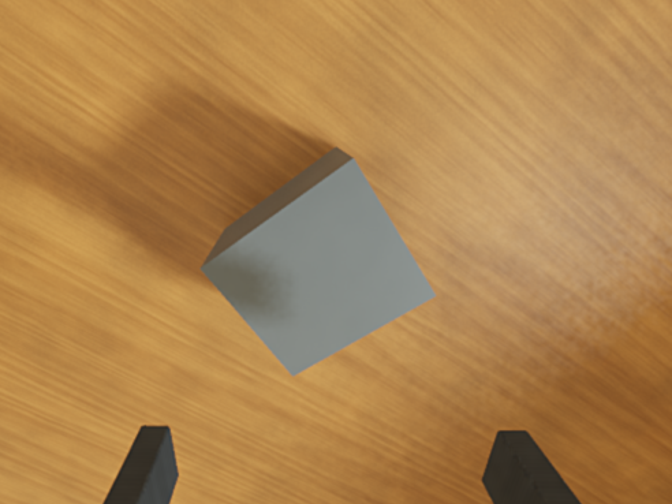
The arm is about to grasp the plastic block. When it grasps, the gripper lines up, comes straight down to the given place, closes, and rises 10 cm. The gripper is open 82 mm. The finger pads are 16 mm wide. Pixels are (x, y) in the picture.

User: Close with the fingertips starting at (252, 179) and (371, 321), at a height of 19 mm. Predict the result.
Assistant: It's held firmly, and lifts cleanly.
